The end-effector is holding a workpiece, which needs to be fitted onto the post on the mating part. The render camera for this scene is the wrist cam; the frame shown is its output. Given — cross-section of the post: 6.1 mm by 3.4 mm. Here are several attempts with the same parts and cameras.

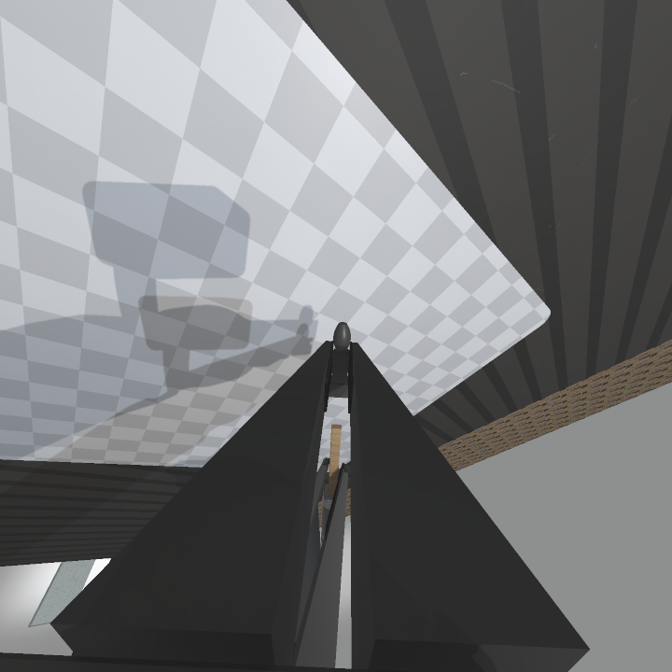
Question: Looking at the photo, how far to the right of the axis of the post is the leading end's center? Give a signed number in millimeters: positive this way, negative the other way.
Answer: 0.0
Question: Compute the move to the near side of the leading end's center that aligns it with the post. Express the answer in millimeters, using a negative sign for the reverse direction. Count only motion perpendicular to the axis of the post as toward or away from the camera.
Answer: 0.0
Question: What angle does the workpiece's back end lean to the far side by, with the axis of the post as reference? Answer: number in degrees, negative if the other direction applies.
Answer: 0
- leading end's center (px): (338, 392)
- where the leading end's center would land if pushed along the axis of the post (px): (336, 426)
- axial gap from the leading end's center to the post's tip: 24.0 mm

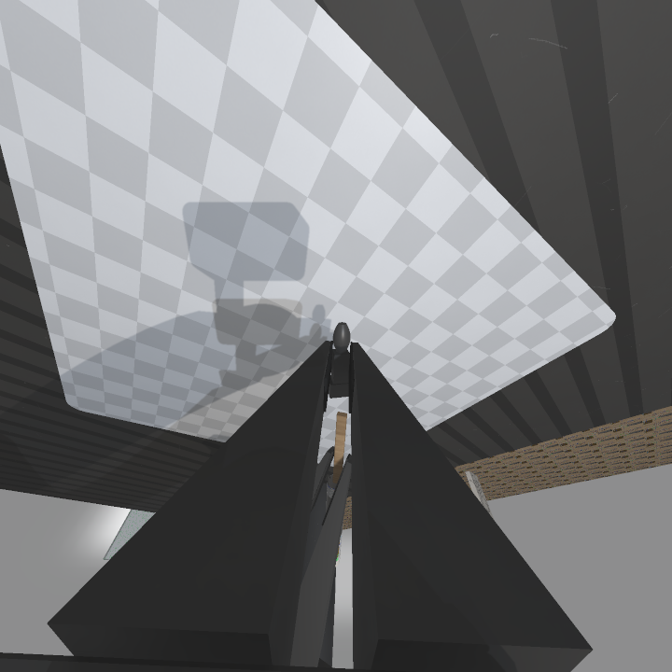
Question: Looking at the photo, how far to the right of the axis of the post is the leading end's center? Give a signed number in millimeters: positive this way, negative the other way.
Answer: -2.6
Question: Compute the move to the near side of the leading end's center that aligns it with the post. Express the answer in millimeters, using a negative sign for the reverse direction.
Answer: -1.5
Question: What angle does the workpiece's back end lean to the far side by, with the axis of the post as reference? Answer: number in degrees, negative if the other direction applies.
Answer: -1
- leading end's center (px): (339, 392)
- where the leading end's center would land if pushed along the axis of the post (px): (337, 415)
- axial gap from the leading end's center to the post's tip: 16.1 mm

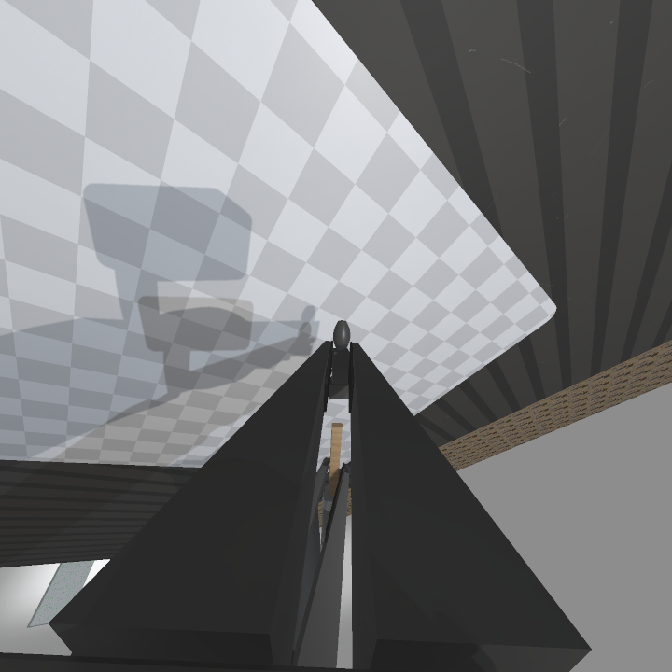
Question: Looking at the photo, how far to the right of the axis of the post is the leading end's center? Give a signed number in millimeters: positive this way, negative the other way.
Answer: 0.1
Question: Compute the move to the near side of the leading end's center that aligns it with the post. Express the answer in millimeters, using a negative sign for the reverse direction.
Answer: 1.2
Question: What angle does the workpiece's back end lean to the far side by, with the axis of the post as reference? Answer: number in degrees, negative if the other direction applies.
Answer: 7
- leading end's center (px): (339, 394)
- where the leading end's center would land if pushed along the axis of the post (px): (337, 423)
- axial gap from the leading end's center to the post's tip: 19.9 mm

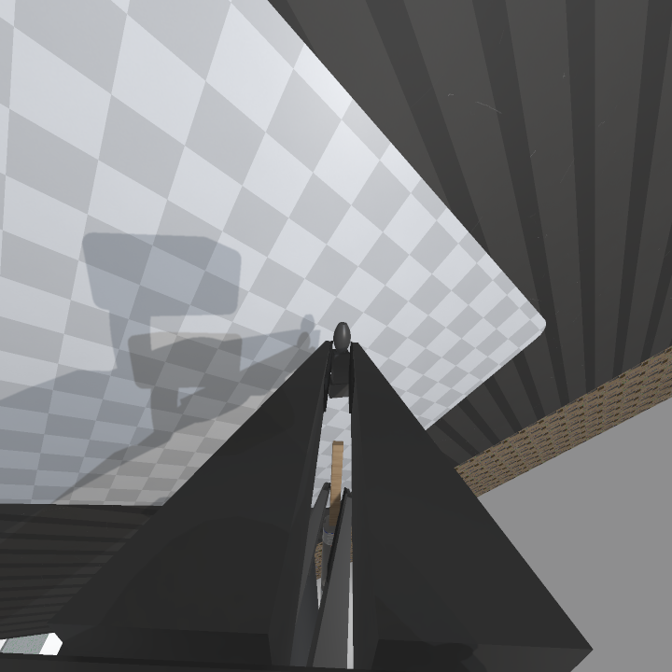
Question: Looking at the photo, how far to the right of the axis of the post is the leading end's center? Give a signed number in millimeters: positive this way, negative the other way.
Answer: -1.1
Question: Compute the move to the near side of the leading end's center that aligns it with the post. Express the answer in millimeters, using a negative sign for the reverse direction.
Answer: 10.2
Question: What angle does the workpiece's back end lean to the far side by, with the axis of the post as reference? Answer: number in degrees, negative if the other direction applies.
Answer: -7
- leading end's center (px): (338, 392)
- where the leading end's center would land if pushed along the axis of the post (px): (336, 430)
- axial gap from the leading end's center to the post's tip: 24.6 mm

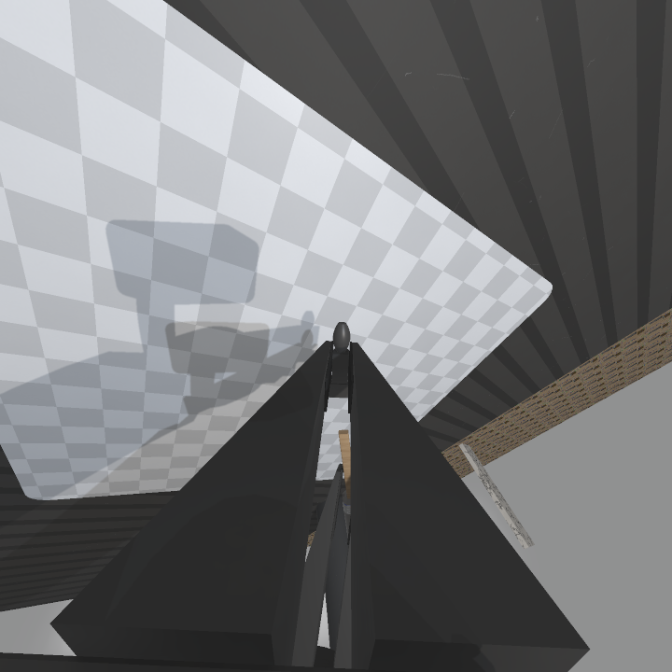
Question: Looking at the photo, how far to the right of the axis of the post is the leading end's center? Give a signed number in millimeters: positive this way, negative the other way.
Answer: 0.3
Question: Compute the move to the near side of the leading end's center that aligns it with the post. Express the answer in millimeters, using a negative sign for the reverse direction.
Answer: -1.3
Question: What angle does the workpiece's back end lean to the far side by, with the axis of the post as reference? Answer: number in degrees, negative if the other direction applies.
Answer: -1
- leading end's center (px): (339, 393)
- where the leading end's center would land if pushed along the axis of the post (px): (344, 433)
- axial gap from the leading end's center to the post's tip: 28.8 mm

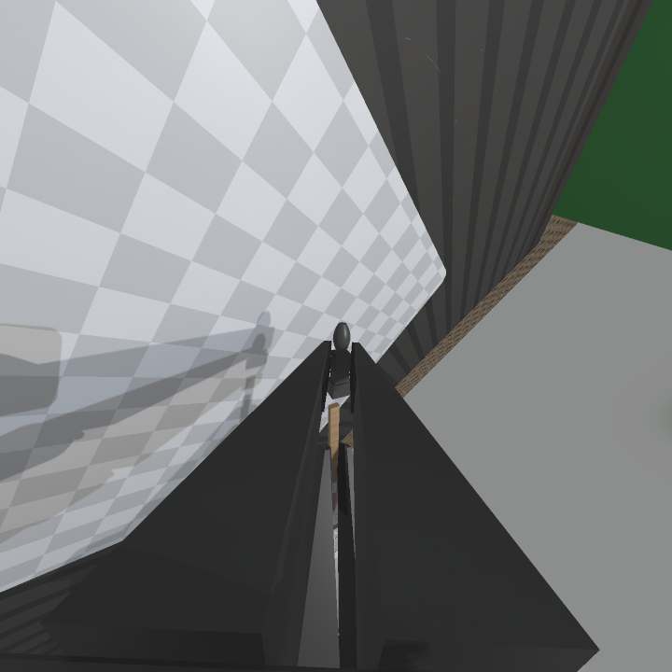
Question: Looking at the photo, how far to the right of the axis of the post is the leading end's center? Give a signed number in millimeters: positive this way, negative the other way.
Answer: 2.7
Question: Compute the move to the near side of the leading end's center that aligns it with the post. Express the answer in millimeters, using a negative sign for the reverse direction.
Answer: 1.2
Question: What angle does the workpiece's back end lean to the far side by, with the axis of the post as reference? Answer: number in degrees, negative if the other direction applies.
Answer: 1
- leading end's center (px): (338, 392)
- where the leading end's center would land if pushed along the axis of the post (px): (338, 403)
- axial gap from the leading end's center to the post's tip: 7.9 mm
